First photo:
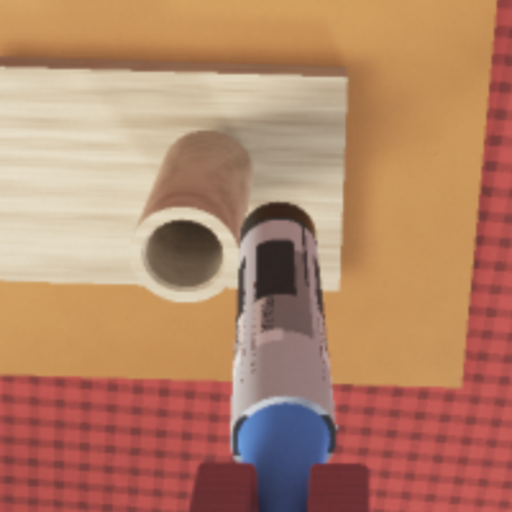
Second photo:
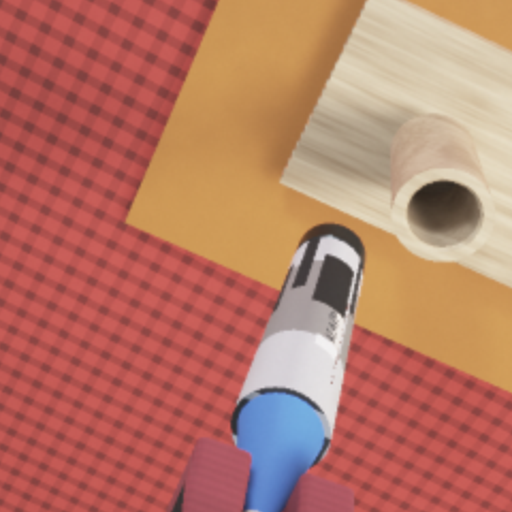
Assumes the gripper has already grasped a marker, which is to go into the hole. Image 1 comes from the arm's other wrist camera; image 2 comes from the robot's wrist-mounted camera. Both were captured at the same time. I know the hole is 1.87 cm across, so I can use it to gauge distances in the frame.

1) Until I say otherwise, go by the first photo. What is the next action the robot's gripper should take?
Tilt the marker's back end 4° left, pivoting on its leading end. Move the marker 20.0 mm left and 19.1 mm away from the camera. Then push it straight in.
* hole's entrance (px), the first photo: (183, 255)
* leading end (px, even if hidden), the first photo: (278, 232)
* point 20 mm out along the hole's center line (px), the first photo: (169, 306)
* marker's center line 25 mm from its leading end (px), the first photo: (279, 301)
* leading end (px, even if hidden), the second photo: (332, 252)
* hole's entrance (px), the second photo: (443, 215)
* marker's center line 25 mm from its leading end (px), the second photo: (315, 309)
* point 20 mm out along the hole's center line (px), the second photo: (449, 255)
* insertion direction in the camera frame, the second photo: [0.05, -0.28, 0.96]
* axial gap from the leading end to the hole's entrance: 13.5 mm
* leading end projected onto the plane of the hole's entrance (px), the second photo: (335, 226)
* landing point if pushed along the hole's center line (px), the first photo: (281, 202)
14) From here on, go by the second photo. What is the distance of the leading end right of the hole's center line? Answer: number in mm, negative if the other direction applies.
-27.5
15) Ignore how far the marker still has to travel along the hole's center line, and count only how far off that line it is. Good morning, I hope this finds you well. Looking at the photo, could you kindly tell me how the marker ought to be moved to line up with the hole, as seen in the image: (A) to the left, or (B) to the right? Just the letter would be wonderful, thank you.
B
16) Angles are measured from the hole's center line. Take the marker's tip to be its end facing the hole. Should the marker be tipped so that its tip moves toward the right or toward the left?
Its tip should move toward the left.
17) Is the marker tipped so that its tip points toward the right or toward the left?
Its tip points toward the right.
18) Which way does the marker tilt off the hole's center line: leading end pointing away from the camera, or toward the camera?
away
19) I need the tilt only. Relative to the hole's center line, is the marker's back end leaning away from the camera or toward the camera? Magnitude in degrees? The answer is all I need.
toward, 2°
